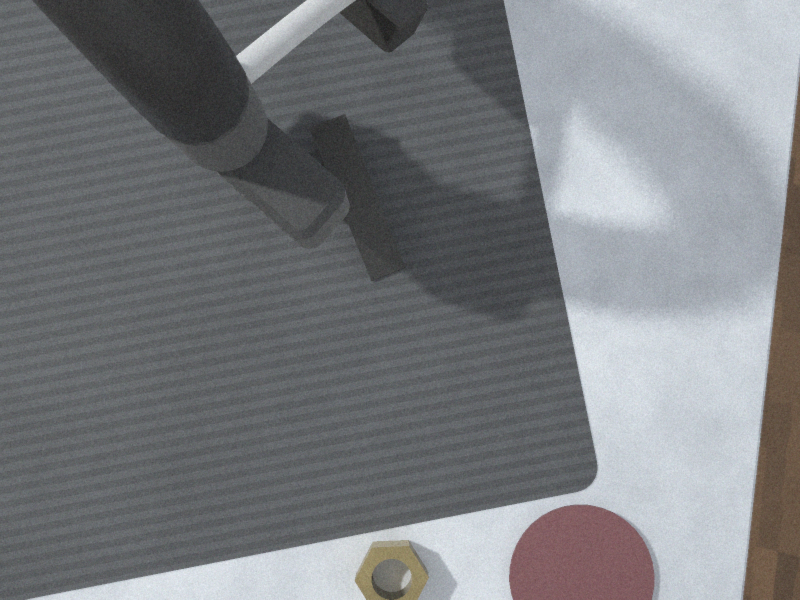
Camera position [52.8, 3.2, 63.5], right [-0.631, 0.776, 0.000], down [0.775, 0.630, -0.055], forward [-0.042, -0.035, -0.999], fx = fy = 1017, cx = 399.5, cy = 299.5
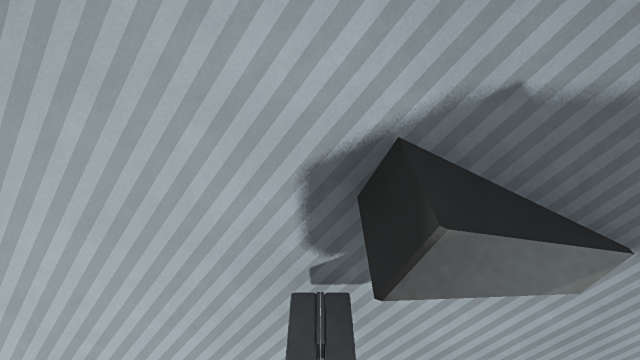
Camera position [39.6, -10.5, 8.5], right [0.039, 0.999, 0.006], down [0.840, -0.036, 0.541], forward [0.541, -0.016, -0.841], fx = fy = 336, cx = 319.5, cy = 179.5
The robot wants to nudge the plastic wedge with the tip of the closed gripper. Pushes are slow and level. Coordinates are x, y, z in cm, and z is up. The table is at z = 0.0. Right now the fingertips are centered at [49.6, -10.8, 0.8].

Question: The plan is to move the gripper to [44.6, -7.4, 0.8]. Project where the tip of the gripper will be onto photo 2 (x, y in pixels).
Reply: [439, 178]

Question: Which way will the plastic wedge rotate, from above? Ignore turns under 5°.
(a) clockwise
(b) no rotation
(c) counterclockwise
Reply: a
